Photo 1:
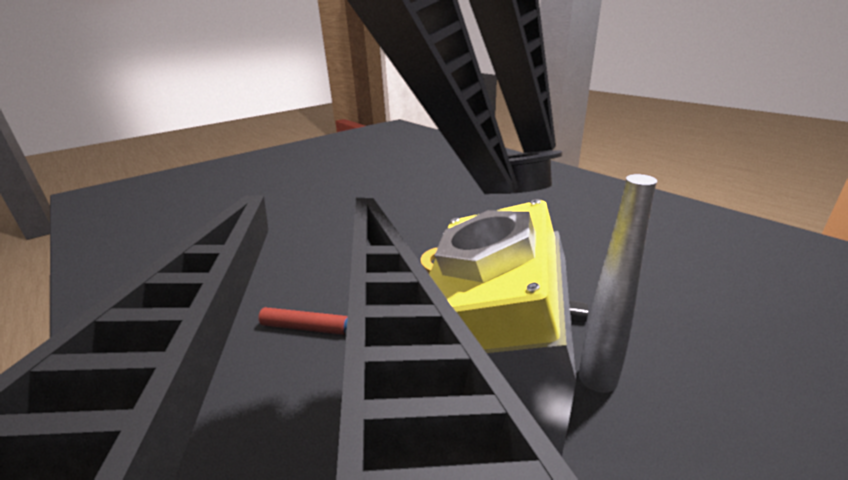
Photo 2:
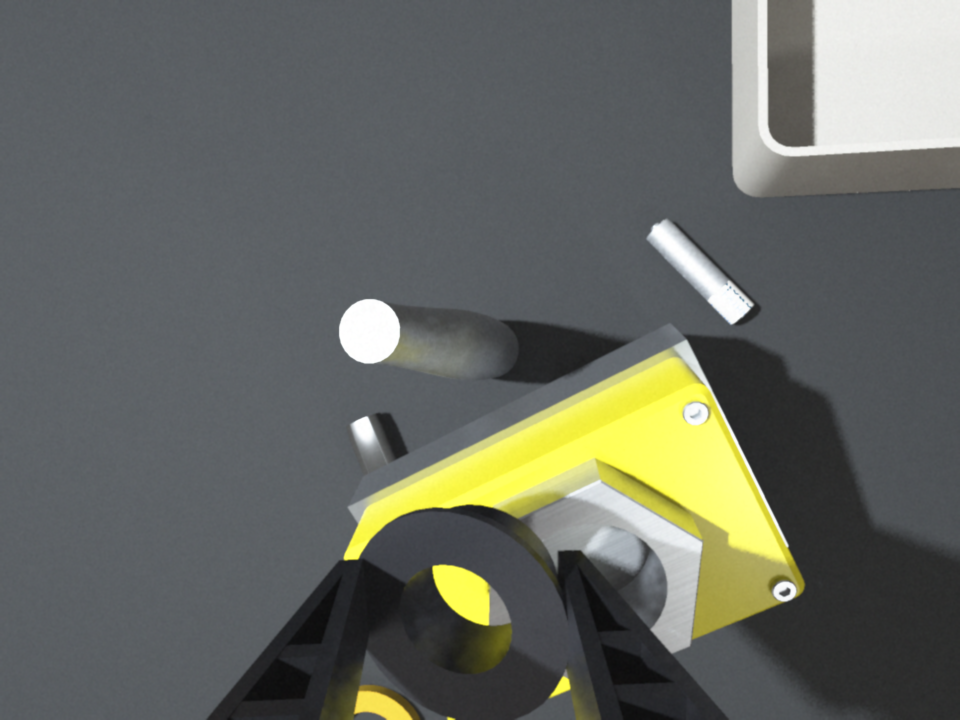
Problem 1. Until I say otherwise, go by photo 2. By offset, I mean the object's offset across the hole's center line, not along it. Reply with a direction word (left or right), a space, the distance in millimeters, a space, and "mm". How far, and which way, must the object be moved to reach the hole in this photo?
right 24.1 mm
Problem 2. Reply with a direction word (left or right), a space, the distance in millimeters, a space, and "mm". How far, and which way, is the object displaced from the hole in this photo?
left 24.1 mm
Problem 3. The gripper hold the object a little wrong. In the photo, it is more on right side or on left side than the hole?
Left side
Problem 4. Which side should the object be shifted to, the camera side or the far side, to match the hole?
The far side, 12.3 mm.
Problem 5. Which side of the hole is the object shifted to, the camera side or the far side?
The camera side, 12.3 mm.
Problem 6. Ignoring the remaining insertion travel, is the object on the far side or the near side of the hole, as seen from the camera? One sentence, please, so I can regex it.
It is on the near side.
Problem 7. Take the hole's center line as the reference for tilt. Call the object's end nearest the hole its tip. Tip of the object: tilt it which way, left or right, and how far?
16.0° to the left
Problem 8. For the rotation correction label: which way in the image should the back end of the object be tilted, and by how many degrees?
Right, 16.0°
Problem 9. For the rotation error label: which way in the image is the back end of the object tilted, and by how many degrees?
Left, 16.0°
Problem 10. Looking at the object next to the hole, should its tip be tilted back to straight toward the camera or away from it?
Its tip should be tilted back toward the camera.
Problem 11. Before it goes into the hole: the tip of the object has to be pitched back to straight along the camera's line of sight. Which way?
Toward the lens
